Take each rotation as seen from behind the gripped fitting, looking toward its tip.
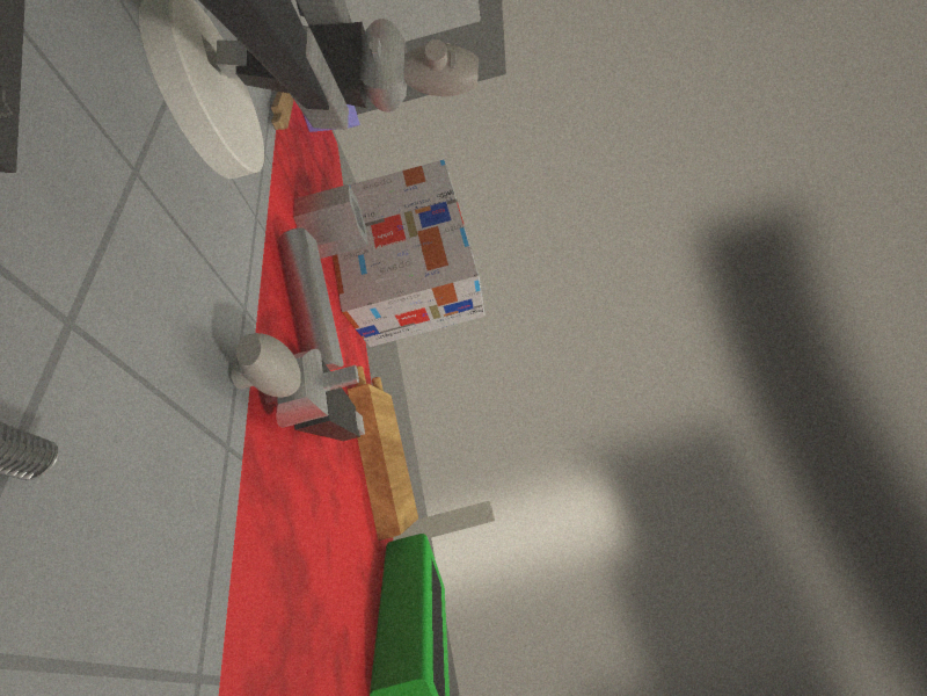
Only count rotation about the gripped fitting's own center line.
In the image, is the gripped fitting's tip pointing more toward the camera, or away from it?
Away
